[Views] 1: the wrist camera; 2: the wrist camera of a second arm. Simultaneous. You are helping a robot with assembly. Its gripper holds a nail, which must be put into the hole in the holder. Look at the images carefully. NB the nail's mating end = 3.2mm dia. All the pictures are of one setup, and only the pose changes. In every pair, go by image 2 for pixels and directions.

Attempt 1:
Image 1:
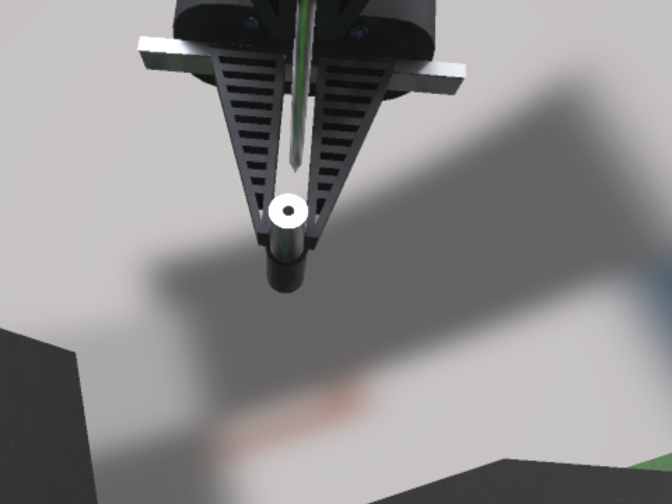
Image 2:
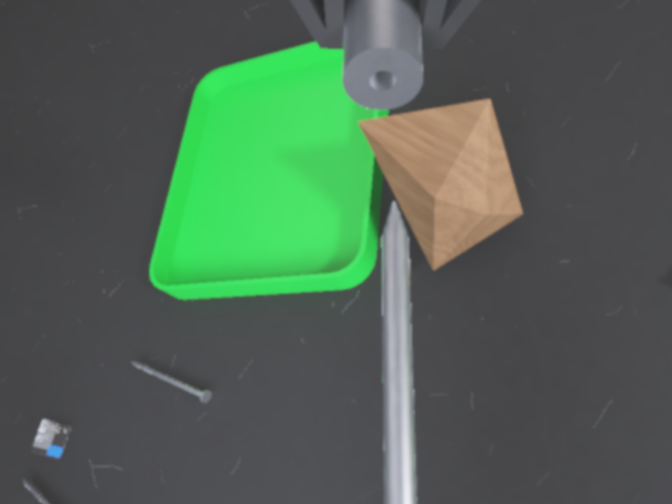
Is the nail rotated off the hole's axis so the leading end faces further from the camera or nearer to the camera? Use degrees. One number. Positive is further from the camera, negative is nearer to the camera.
0

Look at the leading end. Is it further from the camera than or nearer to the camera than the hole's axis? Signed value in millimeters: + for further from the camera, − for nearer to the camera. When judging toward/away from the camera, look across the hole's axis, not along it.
0.0
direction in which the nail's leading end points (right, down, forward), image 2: [0.01, -0.93, 0.36]

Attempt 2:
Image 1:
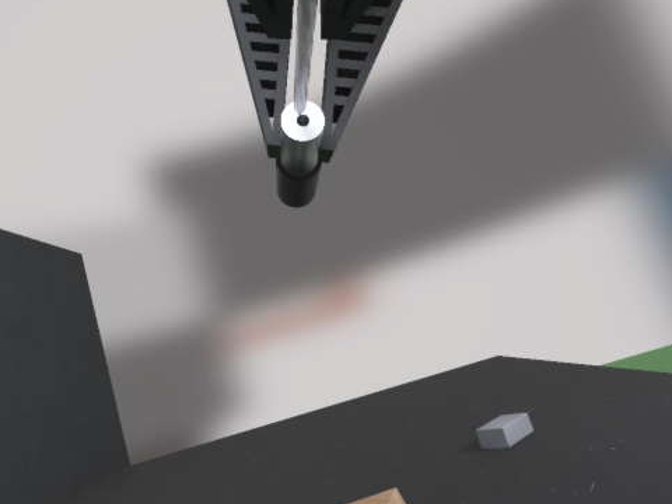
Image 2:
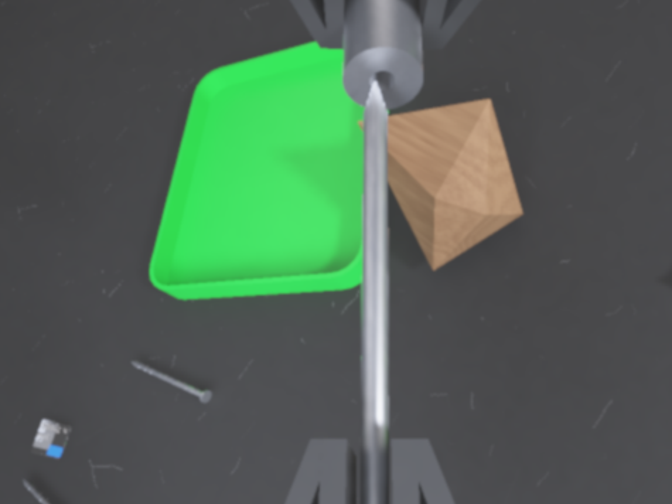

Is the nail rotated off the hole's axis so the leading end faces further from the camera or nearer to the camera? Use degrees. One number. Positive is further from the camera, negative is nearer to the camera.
-8

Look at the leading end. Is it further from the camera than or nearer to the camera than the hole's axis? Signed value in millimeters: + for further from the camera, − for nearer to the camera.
-1.1
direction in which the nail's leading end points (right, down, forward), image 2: [0.01, -0.97, 0.23]

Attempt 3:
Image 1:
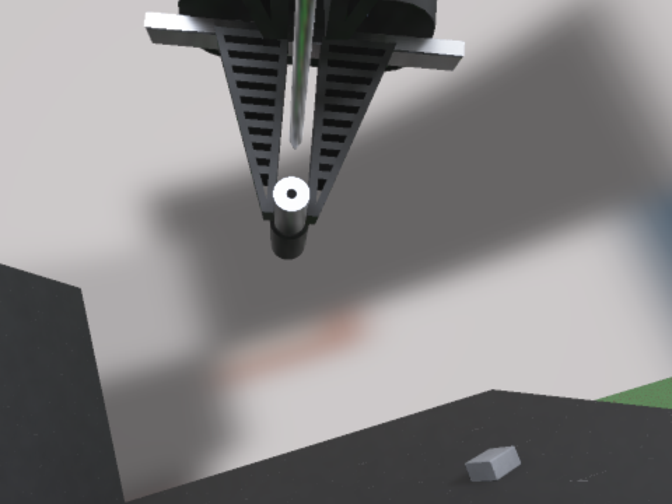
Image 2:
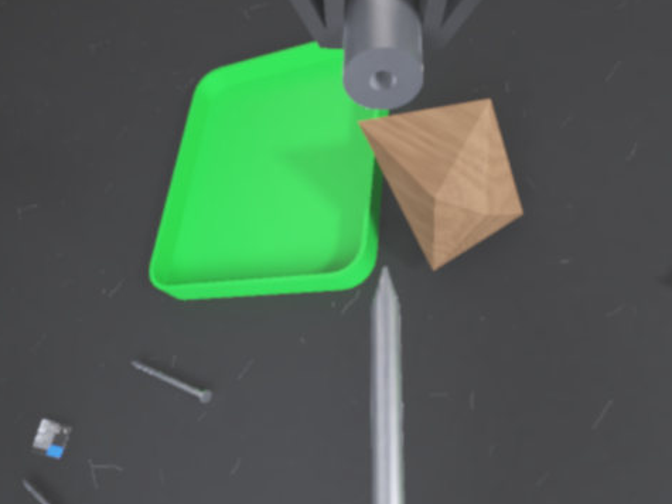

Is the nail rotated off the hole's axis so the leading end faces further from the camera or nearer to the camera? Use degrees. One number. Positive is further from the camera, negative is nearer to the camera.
0

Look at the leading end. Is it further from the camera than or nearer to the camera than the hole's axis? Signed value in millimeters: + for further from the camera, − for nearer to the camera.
0.0
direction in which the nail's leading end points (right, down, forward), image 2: [0.01, -0.93, 0.36]

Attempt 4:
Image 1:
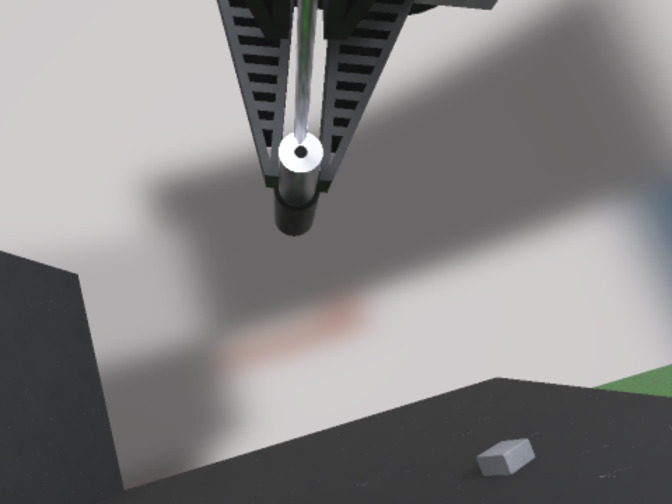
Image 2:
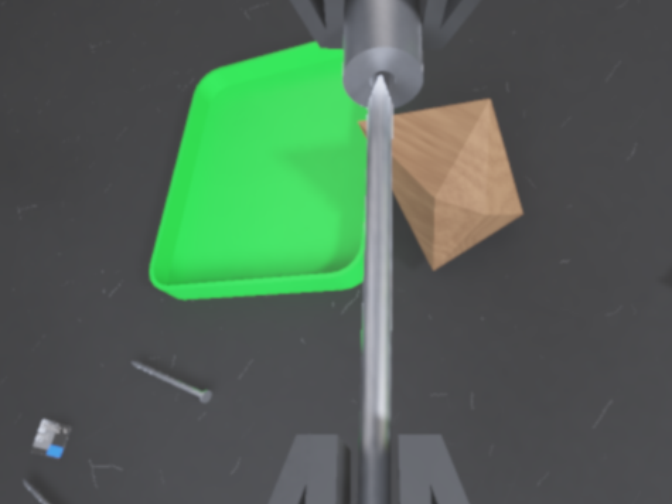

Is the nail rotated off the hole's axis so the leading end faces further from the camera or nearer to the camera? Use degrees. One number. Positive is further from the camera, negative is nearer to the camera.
0

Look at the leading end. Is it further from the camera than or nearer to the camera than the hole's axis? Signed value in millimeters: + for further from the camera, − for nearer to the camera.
-1.6
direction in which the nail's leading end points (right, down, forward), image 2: [0.03, -0.93, 0.36]

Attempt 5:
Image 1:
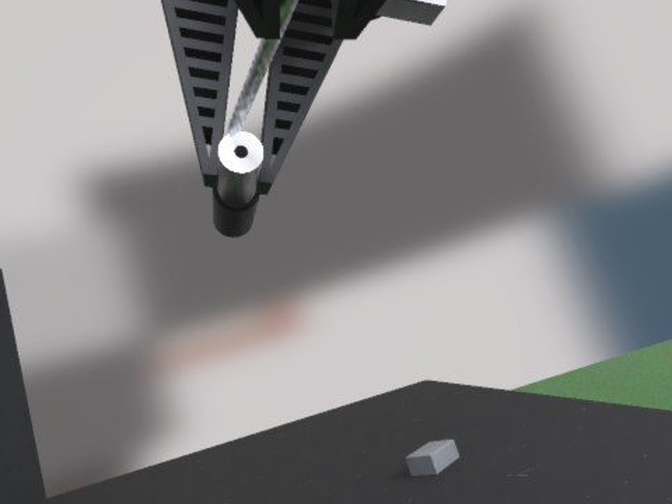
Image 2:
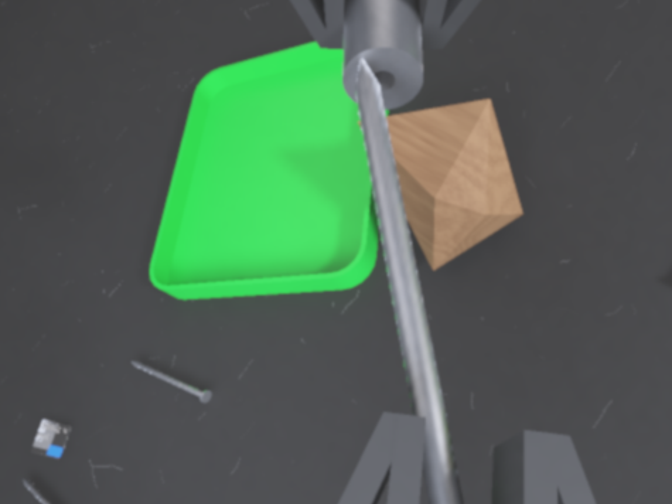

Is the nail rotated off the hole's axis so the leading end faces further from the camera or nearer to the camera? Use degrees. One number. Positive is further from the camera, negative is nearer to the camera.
-1

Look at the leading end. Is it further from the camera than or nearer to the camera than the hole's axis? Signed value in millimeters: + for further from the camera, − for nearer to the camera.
-3.8
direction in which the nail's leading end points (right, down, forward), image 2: [-0.14, -0.93, 0.34]
